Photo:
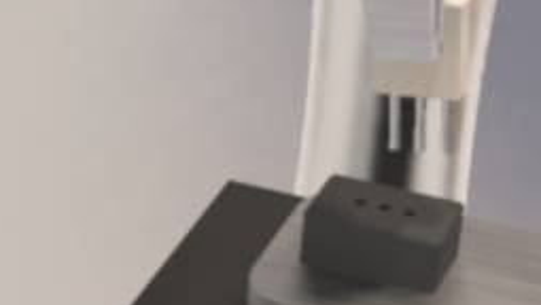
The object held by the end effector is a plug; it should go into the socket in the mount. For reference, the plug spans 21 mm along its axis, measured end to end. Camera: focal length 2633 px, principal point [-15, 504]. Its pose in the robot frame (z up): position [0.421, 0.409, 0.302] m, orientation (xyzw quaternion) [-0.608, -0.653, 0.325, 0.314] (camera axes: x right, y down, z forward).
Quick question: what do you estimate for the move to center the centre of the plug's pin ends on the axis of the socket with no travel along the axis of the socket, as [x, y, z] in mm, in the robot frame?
[-3.3, -3.4, 0.0]
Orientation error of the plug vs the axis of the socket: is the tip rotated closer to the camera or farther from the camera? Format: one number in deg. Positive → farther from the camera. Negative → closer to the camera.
-9
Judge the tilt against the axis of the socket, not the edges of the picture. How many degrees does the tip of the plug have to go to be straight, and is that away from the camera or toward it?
9°, away from the camera
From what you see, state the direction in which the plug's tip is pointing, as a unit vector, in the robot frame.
[0.16, 0.08, -0.98]
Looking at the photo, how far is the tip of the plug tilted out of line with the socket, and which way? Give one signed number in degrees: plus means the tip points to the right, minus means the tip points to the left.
6°
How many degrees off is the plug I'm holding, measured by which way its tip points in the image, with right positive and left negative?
6°
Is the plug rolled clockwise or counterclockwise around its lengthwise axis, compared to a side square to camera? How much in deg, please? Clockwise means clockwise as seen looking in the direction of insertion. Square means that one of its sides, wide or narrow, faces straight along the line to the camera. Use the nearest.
clockwise, 16 degrees
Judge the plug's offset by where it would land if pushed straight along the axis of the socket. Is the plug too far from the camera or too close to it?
Too close to the camera, by 3 mm.
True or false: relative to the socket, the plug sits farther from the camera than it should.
False
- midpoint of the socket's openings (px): [384, 207]
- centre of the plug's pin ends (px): [419, 150]
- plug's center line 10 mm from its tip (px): [421, 79]
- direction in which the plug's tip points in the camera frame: [0.05, 0.89, 0.45]
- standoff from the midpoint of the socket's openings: 11 mm
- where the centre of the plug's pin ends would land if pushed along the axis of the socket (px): [411, 219]
